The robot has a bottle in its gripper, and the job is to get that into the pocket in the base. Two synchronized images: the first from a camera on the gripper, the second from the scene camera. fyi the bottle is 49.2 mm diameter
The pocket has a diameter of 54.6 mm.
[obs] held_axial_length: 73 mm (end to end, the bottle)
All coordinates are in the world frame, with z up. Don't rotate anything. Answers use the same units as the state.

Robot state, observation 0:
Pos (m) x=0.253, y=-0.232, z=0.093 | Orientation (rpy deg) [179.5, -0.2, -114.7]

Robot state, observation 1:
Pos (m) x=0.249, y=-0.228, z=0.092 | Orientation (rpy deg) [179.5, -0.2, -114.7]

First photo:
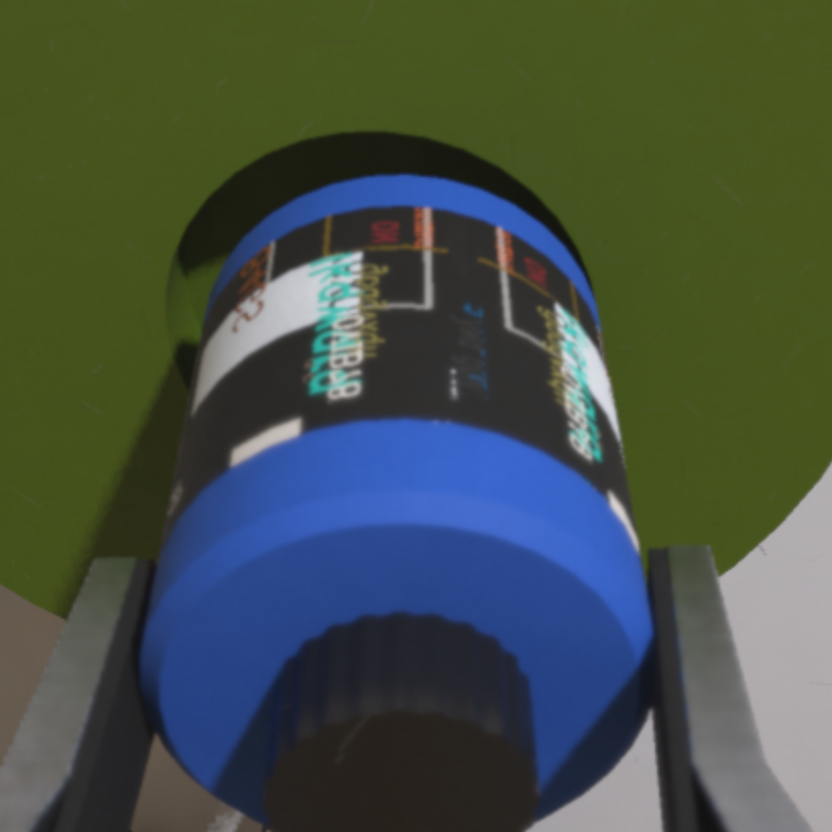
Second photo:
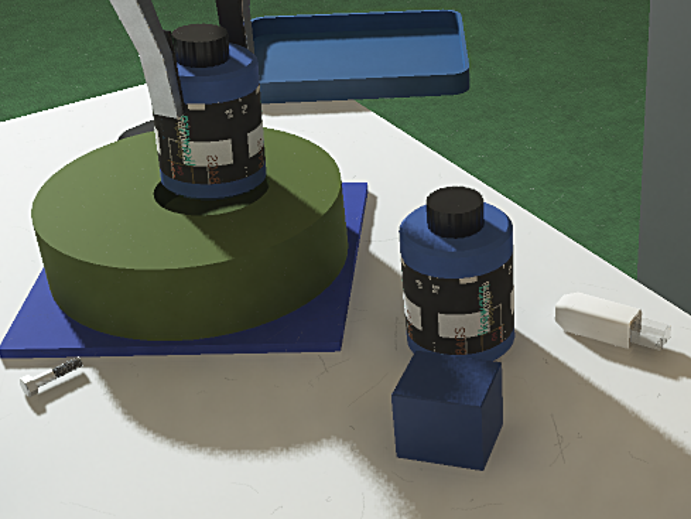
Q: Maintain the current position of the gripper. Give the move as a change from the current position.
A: x=0.000, y=0.000, z=0.000
